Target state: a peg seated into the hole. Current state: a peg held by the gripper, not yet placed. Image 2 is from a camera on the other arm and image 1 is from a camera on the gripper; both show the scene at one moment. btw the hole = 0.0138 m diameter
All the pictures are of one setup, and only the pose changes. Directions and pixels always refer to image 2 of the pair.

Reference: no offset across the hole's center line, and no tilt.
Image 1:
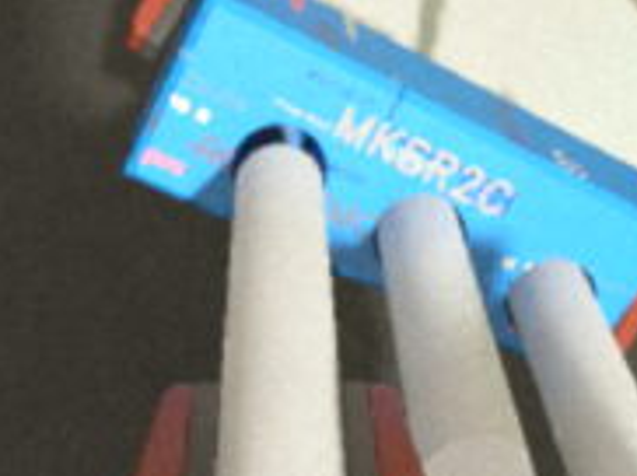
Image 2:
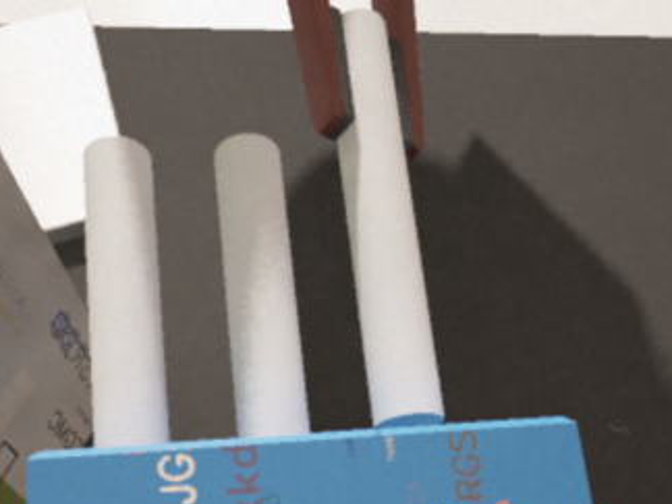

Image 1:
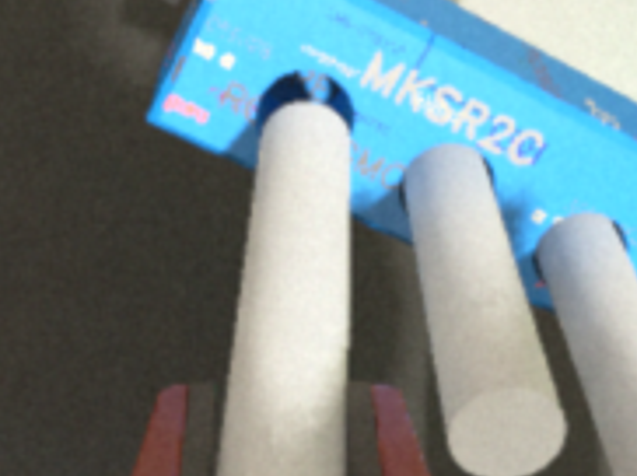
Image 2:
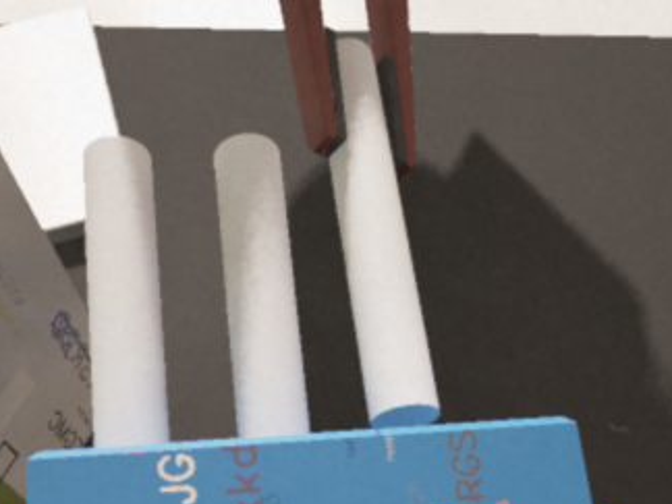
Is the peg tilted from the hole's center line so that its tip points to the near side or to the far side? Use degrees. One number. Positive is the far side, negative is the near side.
-5
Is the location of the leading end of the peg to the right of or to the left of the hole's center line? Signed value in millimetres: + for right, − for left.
-0.5
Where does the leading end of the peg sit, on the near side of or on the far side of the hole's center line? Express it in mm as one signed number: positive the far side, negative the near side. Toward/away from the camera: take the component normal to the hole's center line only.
0.5
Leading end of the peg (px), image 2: (404, 418)
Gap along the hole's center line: 6.8 mm

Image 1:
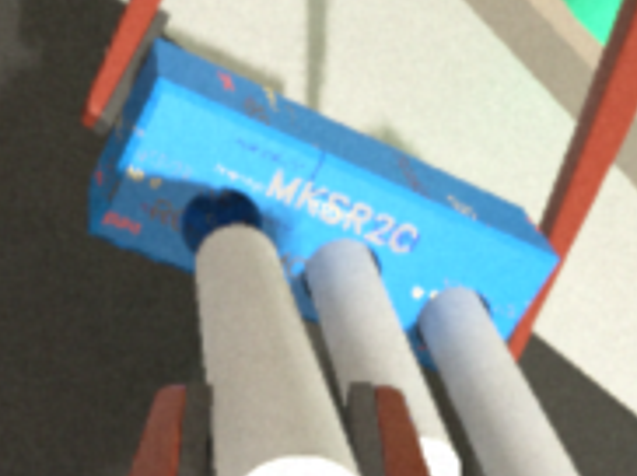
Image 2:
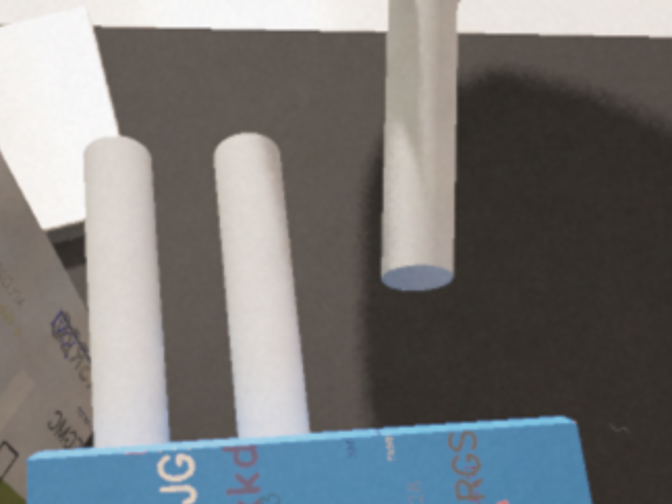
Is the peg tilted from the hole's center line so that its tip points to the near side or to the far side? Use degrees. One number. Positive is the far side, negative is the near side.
7
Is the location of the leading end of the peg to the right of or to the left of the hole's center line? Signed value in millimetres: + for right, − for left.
4.7
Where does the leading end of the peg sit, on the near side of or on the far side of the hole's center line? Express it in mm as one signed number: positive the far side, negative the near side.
-4.9
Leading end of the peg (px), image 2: (416, 278)
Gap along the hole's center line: 28.9 mm
